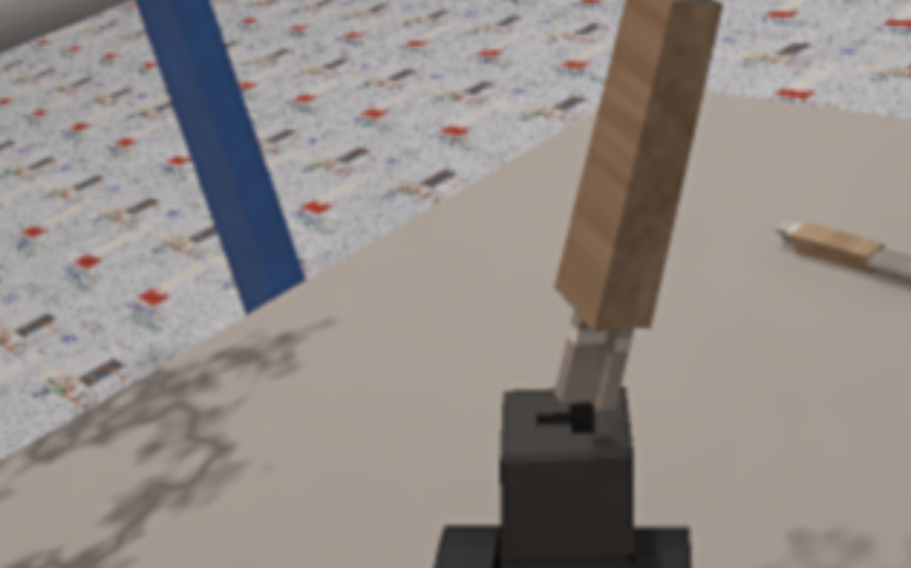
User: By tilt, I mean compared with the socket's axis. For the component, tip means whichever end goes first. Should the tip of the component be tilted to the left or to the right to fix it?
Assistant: The tip should be tilted to the right.
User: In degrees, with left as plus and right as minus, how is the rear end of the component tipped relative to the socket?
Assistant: -13°
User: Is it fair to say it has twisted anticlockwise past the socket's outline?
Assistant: Yes
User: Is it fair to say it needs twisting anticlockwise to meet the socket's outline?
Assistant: No
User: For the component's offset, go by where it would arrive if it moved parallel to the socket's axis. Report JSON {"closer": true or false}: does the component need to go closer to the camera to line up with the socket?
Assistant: {"closer": false}
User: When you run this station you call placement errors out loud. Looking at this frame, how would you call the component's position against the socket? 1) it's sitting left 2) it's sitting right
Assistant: 2
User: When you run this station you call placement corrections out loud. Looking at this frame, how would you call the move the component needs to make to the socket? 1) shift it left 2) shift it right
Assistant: 1
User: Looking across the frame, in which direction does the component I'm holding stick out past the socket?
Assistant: To the right.
